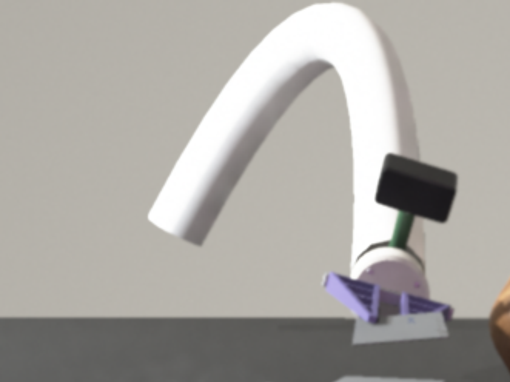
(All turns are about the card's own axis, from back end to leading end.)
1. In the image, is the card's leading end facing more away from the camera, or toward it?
toward
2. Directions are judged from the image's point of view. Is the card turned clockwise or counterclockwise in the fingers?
counterclockwise
